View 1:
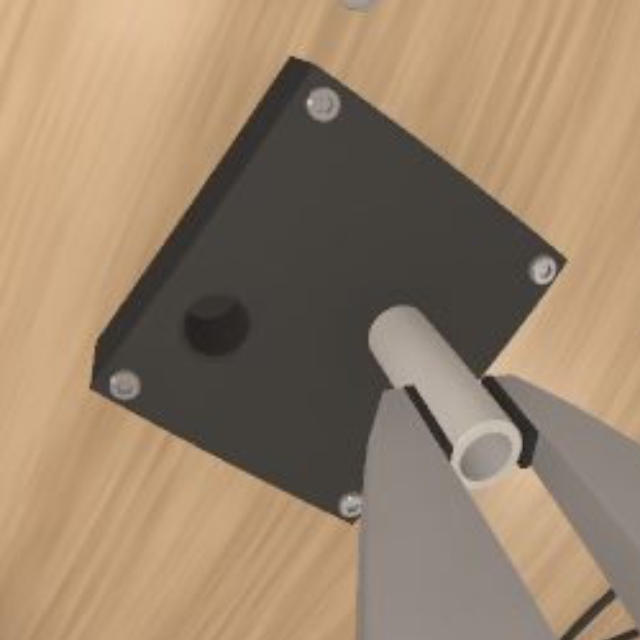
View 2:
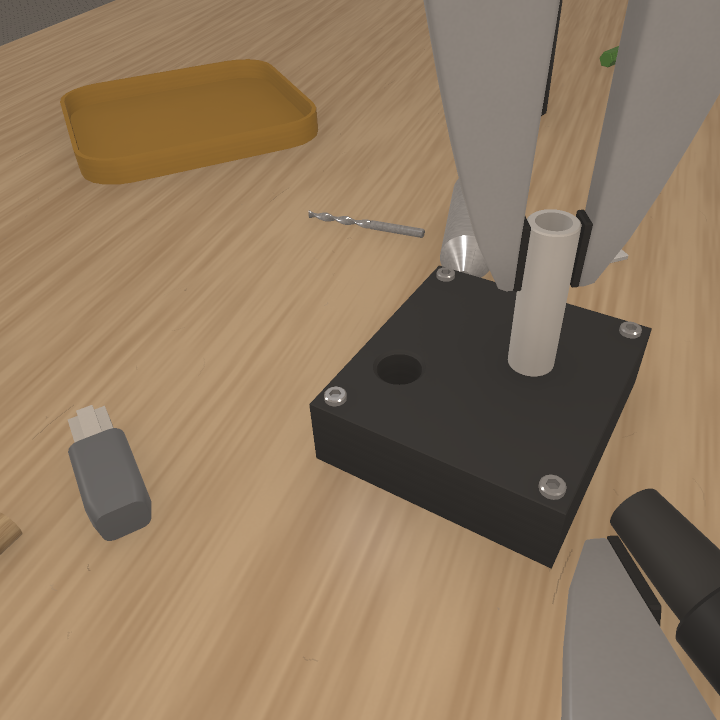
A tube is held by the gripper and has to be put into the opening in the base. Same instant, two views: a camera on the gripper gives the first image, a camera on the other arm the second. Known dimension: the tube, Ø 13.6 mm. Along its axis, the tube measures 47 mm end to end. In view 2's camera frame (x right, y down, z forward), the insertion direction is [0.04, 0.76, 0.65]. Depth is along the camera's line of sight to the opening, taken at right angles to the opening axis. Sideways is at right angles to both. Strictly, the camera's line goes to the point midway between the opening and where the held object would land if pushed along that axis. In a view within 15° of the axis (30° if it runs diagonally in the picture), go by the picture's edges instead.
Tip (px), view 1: (398, 334)
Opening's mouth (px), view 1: (217, 329)
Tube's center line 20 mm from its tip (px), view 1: (430, 378)
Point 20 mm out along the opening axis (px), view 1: (227, 375)
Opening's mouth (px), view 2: (399, 366)
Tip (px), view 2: (530, 361)
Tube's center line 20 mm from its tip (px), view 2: (539, 307)
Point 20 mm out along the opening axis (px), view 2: (399, 314)
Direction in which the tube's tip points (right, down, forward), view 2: [0.04, 0.76, 0.65]
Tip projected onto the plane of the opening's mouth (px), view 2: (530, 364)
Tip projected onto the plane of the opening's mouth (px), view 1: (396, 331)
